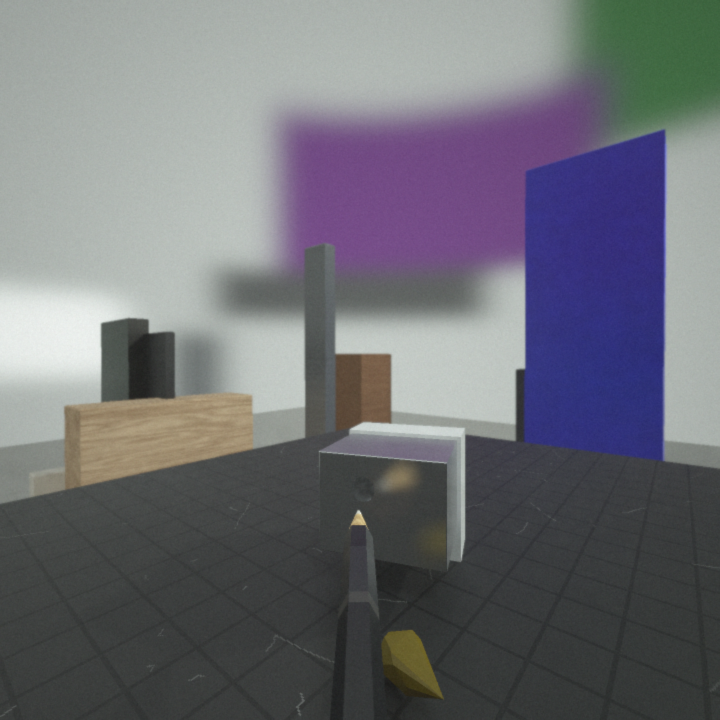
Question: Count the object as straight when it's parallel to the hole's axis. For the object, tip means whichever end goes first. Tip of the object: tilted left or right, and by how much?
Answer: Left by 20°

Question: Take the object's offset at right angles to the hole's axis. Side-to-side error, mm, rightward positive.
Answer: 3.4 mm

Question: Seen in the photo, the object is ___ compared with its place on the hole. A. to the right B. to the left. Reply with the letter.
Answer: A

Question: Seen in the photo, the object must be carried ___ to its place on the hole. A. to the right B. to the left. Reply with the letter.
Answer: B

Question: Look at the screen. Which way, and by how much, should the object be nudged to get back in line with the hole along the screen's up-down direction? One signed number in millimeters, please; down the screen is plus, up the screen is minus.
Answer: -3.8 mm

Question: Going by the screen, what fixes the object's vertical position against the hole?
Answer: Bring it higher

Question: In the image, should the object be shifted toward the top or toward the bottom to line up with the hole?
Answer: Toward the top
